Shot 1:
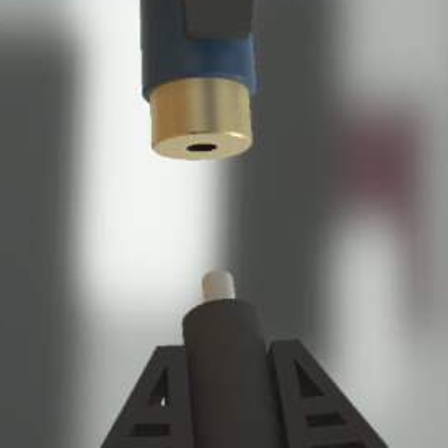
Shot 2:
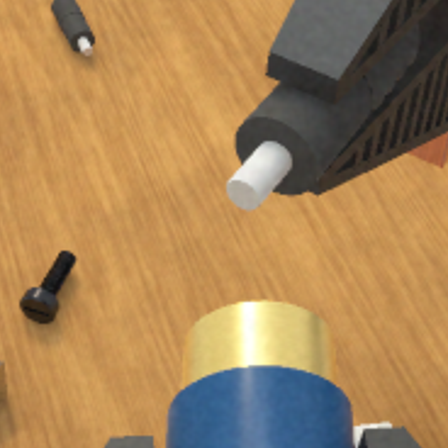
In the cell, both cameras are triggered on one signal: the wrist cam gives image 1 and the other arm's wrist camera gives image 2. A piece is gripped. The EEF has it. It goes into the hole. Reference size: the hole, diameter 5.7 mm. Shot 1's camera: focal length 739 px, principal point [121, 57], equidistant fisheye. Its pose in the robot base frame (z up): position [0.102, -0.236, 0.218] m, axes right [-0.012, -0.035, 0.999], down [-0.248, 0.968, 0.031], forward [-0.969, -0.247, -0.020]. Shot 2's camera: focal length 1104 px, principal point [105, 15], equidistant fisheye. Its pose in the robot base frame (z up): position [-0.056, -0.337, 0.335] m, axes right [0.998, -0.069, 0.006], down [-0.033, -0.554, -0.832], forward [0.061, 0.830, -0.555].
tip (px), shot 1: [216, 278]
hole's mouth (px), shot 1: [201, 147]
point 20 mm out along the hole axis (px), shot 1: [206, 256]
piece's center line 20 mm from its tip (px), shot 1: [227, 375]
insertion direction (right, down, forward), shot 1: [-0.01, -0.92, 0.39]
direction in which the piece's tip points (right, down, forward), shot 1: [0.00, -0.59, 0.81]
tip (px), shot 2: [242, 195]
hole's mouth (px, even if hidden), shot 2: [259, 345]
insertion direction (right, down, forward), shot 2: [-0.08, 0.59, -0.80]
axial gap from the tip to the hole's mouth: 23.8 mm
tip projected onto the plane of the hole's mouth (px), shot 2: [243, 335]
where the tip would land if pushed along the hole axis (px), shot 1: [211, 150]

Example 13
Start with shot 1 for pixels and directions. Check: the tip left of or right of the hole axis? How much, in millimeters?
1.7 mm right

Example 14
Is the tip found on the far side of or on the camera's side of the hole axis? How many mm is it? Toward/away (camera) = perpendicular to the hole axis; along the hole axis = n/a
2.3 mm to the far side

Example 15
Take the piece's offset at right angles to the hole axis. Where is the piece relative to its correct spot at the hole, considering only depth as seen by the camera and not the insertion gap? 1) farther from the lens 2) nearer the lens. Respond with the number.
1

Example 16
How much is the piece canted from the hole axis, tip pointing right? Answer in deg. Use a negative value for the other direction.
-3

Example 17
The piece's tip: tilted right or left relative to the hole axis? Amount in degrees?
3 deg left

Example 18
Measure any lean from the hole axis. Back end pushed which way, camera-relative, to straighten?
Away from the camera.

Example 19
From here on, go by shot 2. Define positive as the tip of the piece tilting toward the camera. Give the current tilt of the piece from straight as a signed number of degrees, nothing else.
4

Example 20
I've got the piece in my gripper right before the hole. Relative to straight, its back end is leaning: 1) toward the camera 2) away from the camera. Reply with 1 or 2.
2

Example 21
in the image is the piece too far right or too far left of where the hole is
too far left

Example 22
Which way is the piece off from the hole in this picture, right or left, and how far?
Left, 1.9 mm
